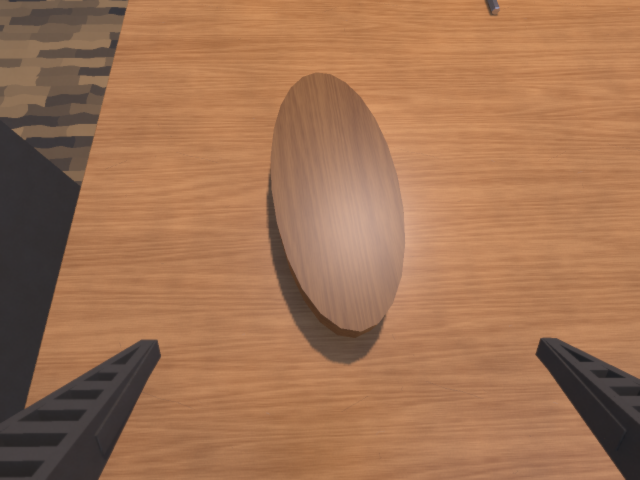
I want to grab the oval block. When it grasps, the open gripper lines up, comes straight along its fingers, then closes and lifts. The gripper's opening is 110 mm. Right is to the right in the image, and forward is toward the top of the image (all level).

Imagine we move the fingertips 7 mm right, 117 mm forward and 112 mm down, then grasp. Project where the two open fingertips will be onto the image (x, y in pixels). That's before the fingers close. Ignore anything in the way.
[263, 189] and [417, 190]

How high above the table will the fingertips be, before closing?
18 mm

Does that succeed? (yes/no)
yes

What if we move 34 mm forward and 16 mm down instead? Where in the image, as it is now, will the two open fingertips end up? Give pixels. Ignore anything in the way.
[193, 256] and [490, 256]

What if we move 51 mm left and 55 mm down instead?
[94, 358] and [347, 357]

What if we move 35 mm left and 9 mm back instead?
[25, 381] and [419, 379]
